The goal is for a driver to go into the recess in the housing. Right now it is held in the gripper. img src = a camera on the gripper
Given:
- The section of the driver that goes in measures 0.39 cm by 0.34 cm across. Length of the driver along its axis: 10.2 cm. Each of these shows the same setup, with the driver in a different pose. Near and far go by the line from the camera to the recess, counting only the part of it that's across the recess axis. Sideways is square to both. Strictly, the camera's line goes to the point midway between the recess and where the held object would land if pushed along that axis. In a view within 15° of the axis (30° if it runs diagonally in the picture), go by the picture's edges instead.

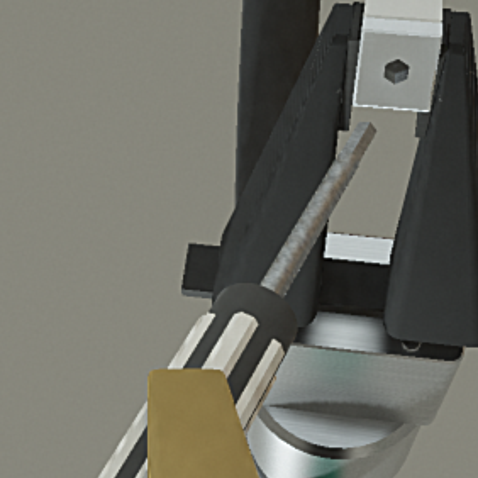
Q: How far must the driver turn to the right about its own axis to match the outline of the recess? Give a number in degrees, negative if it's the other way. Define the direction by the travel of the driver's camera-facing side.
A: -18
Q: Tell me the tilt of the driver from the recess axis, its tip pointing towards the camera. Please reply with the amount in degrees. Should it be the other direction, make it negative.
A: 8
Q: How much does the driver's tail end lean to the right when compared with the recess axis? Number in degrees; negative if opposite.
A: -15
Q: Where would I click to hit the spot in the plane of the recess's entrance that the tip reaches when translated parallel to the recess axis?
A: (367, 112)

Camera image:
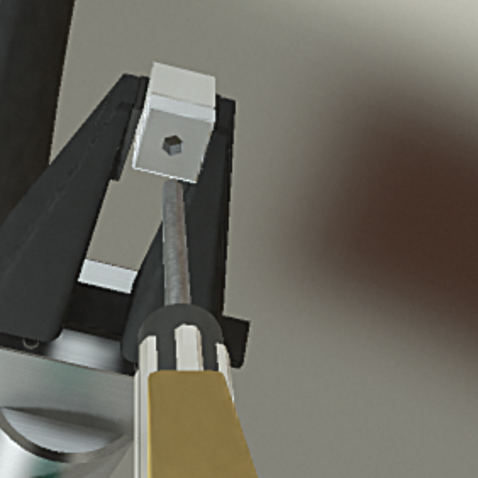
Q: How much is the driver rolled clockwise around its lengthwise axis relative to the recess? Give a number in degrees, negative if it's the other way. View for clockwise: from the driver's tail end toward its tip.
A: 1
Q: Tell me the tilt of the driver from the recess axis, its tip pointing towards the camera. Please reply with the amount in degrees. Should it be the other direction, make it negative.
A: -1
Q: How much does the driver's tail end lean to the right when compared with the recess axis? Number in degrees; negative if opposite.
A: 3
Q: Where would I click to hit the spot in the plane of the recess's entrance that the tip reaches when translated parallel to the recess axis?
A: (174, 140)

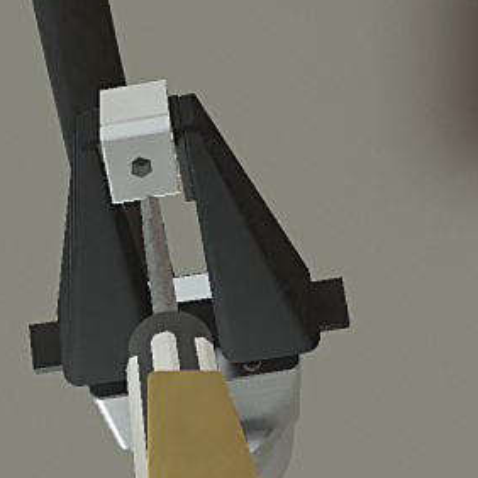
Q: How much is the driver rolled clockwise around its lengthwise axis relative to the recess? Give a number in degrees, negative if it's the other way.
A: 0
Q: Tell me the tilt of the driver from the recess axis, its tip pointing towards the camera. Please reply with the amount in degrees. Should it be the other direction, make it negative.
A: -4
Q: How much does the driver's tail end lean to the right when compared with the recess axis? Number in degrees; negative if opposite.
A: 2
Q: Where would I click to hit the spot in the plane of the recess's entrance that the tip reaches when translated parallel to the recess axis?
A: (148, 178)

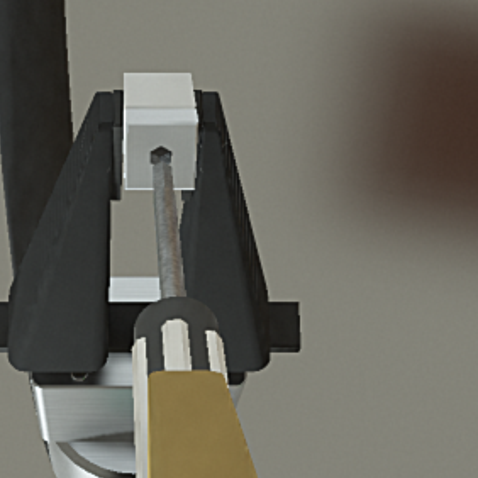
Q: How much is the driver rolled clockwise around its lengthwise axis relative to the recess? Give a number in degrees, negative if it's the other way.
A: 0
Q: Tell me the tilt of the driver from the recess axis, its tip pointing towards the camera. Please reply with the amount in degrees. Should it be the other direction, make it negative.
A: 0
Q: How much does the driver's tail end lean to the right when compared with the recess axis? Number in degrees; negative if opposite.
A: 0
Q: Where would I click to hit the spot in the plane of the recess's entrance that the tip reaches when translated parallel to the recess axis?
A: (160, 157)

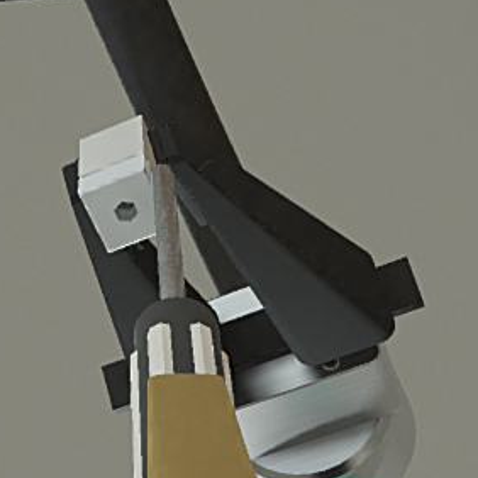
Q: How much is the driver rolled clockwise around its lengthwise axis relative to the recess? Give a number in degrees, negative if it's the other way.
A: 1
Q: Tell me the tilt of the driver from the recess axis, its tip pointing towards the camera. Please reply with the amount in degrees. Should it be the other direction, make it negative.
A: 0
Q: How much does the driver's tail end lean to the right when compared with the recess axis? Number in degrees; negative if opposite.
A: 0
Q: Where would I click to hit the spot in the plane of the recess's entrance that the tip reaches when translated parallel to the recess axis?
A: (162, 171)

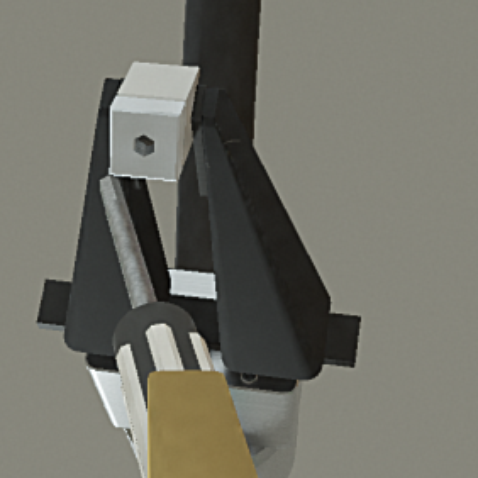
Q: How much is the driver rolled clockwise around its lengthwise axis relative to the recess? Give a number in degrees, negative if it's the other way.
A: 0
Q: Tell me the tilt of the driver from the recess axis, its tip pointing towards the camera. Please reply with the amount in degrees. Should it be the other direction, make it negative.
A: -9
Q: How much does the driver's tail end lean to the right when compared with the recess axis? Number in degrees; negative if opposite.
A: 18
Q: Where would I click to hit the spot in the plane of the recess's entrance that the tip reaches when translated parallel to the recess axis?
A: (122, 155)

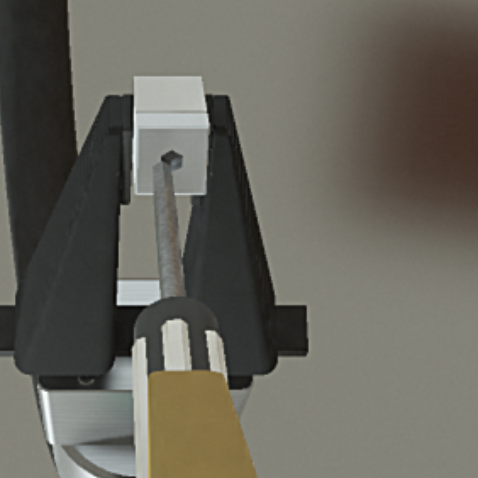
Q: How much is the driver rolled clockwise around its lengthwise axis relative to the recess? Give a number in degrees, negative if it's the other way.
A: 0
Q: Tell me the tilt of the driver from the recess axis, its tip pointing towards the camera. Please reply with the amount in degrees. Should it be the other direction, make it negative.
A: 0
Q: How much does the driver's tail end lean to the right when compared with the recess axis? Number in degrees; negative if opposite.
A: 0
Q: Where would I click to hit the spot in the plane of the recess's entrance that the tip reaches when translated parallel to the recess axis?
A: (161, 161)

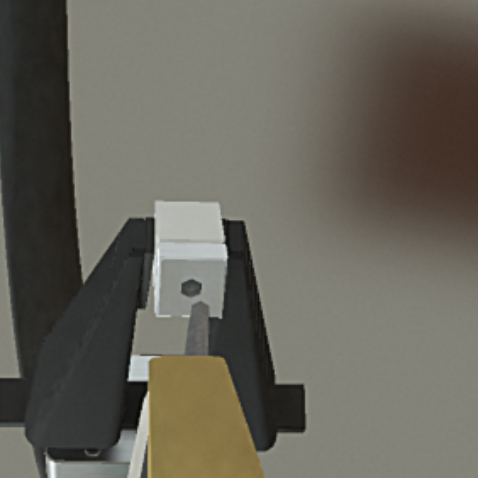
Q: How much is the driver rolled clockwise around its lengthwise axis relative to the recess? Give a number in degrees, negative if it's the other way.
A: -2
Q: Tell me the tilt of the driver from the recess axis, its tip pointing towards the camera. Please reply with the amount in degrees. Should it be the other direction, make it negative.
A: -19
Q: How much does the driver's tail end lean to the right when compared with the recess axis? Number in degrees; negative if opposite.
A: -3
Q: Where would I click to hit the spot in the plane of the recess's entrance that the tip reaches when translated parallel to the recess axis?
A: (197, 287)
